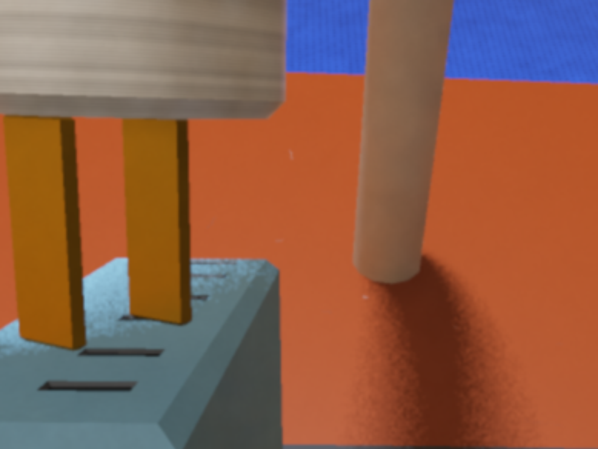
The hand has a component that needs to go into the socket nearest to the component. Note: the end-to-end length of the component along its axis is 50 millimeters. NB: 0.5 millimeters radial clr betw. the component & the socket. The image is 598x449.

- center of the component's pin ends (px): [109, 332]
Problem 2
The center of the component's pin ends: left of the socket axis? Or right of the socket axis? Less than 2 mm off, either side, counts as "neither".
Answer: neither
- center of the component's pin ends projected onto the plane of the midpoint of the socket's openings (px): [113, 382]
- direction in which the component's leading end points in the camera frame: [-0.03, 0.95, 0.32]
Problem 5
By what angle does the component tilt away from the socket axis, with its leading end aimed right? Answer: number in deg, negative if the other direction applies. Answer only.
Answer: -1
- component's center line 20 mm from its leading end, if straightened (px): [92, 87]
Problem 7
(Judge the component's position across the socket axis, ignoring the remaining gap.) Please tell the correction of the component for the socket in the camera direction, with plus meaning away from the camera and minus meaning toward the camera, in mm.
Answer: +5 mm
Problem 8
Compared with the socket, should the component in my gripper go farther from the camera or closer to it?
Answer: It should go farther from the camera.
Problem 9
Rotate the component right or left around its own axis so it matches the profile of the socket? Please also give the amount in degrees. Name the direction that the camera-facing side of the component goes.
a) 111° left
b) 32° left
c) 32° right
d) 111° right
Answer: c
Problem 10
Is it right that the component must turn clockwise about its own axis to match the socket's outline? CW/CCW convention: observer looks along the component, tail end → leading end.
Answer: no
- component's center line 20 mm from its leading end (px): [98, 87]
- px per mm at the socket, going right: 11.1
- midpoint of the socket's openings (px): [105, 368]
